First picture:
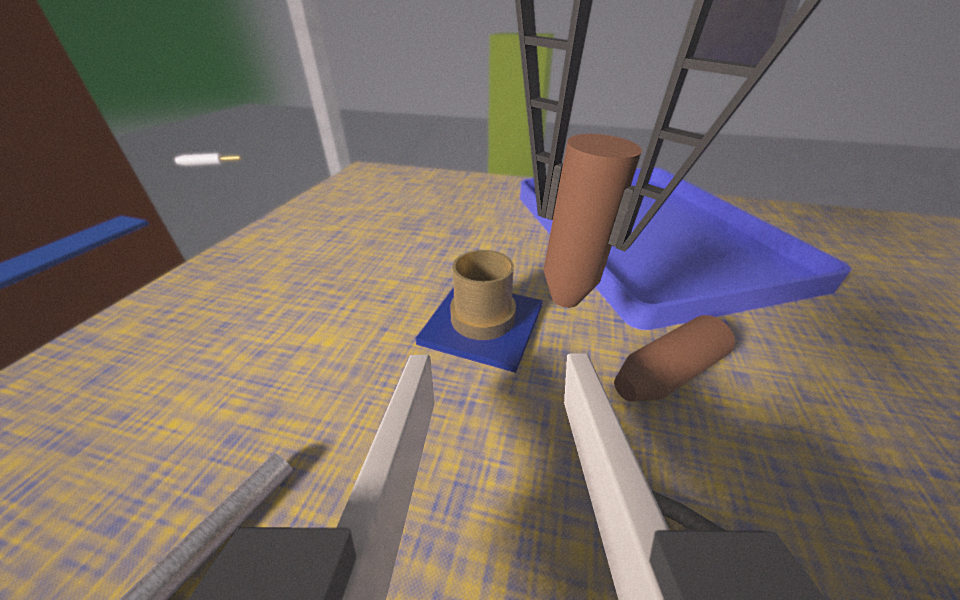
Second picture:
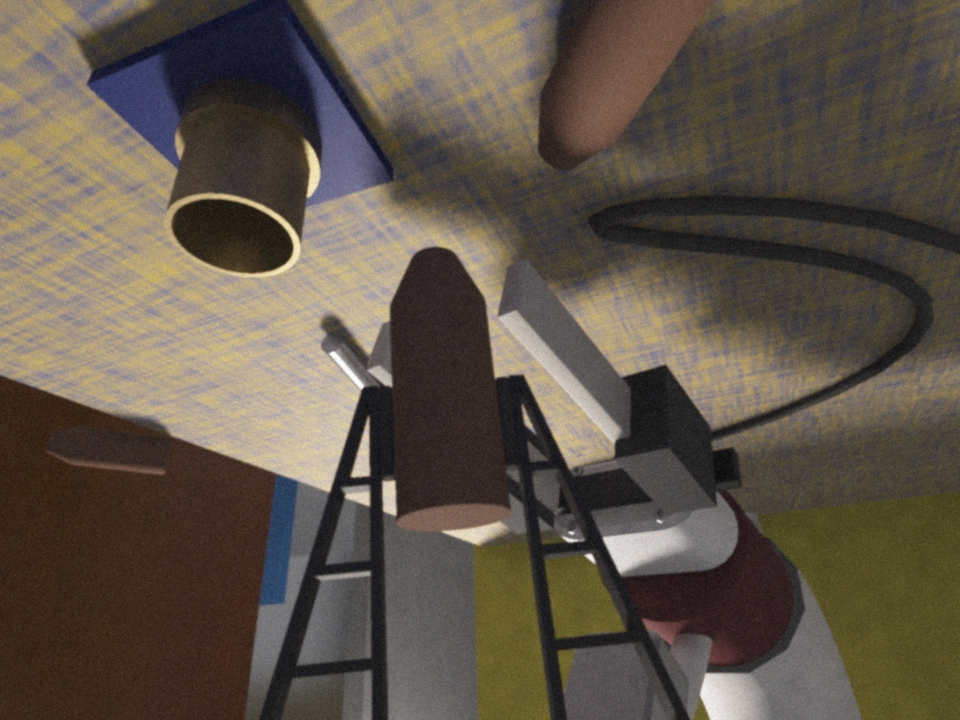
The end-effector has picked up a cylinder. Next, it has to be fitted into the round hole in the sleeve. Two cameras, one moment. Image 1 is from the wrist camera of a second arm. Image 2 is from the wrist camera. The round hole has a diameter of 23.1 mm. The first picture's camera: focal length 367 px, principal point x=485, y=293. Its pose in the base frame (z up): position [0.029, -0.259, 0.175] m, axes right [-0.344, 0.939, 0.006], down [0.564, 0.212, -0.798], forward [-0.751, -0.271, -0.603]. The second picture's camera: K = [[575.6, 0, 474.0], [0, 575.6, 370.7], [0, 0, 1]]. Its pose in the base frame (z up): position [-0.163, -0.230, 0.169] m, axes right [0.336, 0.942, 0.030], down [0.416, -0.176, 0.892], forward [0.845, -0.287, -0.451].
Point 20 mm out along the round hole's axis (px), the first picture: x=483, y=221
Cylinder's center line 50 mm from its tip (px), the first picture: x=602, y=153
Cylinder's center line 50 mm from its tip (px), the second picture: x=453, y=506

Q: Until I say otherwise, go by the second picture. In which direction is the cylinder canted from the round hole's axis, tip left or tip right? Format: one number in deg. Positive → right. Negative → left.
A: -4

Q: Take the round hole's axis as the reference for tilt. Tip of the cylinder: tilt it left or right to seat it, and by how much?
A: Right by 4°
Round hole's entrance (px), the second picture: x=234, y=239
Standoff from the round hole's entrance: 4.5 mm
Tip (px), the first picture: x=565, y=298
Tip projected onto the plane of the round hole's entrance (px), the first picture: x=564, y=308
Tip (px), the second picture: x=434, y=261
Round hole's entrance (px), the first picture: x=483, y=265
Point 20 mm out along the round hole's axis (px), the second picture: x=217, y=324
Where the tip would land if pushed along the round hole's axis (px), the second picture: x=434, y=244

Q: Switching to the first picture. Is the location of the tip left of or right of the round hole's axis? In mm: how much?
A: Right, 32.1 mm

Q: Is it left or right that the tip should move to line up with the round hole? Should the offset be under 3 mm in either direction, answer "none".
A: Left

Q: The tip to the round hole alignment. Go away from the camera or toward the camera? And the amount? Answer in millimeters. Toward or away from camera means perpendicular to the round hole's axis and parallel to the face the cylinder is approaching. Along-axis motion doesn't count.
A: Away, 24.3 mm

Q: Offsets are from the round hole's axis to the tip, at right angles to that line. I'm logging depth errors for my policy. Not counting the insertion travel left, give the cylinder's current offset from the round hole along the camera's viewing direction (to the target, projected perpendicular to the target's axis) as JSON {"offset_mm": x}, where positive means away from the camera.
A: {"offset_mm": -24.3}
